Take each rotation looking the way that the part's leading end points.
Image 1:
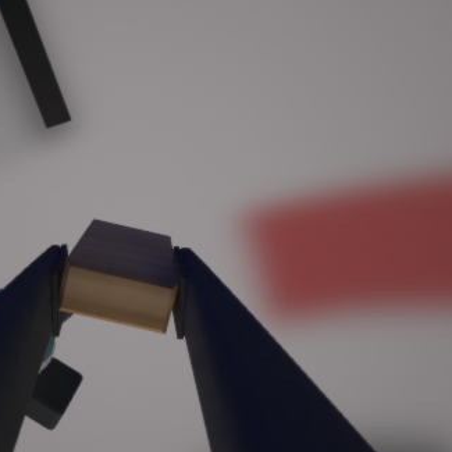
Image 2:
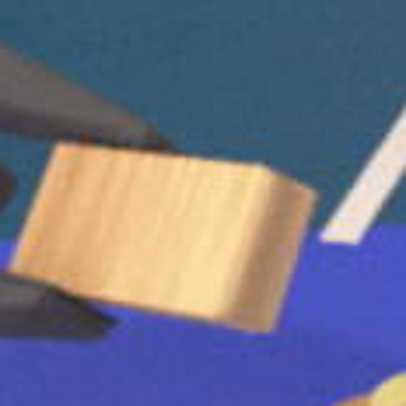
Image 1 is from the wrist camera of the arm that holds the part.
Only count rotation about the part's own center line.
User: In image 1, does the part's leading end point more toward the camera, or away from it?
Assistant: away
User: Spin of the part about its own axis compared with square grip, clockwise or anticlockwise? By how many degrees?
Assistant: 11 deg clockwise
